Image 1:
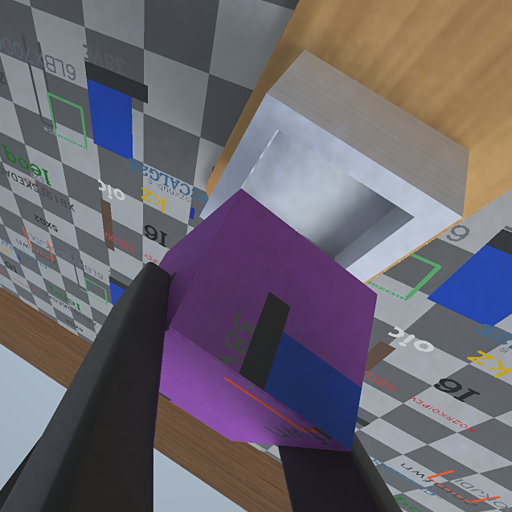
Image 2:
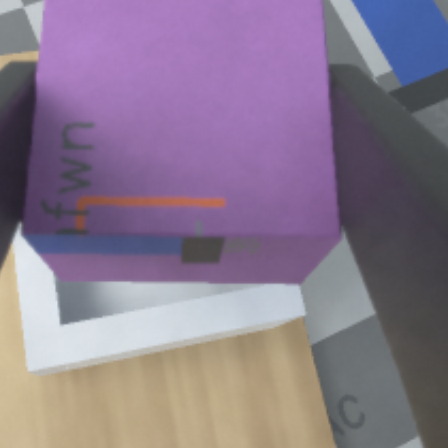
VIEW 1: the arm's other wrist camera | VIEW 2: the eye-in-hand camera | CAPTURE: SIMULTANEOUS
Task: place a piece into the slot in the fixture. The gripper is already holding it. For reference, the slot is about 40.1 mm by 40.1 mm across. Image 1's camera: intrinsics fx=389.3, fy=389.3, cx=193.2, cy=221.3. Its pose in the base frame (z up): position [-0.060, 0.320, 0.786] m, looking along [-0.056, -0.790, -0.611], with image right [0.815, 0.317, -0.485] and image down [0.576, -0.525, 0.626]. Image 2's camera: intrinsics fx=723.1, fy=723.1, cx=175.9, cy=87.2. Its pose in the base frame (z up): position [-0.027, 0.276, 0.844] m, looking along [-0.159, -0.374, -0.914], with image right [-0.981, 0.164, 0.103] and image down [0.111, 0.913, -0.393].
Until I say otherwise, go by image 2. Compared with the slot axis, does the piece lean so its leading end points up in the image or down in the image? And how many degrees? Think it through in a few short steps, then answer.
Leading end at [181, 168]
30 mm back along its center line: [182, 98]
If it were straight, that would be at [206, 102]
The difference has a component of 4.3 px up in the image
At about 6.99 px/mm, that's 4.3 / 6.99 = 0.6 mm
Its tail end leans asin(0.6 / 30) = 1° that way, so its leading end points down in the image
So: down, 1°
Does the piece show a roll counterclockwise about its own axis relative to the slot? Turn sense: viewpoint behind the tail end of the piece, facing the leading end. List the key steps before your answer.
Across its leading end, its midline runs from [69, 167] to [293, 170]
Matched to the slot, that would run from [70, 190] to [290, 147]
So it's rolled about 12° clockwise
So: no
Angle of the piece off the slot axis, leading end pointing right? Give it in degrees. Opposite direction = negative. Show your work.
Leading end at [181, 168]
30 mm back along its center line: [182, 98]
If it were straight, that would be at [206, 102]
The difference has a component of 24.0 px left
At about 7.5 px/mm, that's 24.0 / 7.5 = 3.2 mm
Its tail end leans asin(3.2 / 30) = 6° that way, so its leading end points right
So: +6
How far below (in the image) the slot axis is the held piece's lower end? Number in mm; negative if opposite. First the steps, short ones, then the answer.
Leading end at [181, 168], slot at [146, 204]
Gap along the axis ≈ 26.0 mm
Pushed straight in, it lands at [167, 206]
Its miss has a component of 1.4 px down in the image
Scale that way ≈ 4.84 px/mm
Offset = 1.4 / 4.84 = 0.3 mm
So: +0.3
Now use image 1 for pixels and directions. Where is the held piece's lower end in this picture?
[259, 269]
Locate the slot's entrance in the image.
[303, 216]
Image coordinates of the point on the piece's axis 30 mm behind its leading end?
[213, 383]
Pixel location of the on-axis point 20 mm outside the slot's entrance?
[279, 264]
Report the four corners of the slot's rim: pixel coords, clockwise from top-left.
[277, 129], [414, 217], [324, 285], [222, 216]
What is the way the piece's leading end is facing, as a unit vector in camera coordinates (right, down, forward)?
[0.41, -0.70, 0.58]
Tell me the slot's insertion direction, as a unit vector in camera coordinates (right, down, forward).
[0.48, -0.63, 0.61]
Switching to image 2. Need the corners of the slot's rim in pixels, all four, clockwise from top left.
[34, 126], [220, 99], [264, 285], [60, 325]
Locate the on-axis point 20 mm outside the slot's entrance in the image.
[153, 176]
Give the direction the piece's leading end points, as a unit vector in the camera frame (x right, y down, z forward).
[0.00, 0.41, 0.91]
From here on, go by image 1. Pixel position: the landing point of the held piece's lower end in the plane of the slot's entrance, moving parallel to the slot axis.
[293, 206]
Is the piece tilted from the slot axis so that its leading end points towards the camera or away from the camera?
towards
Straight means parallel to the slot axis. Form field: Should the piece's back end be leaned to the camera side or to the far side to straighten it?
The back end should be leaned 3° to the camera side.
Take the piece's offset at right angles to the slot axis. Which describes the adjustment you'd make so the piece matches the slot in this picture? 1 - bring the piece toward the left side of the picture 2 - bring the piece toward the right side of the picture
2
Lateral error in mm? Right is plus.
-4.0 mm
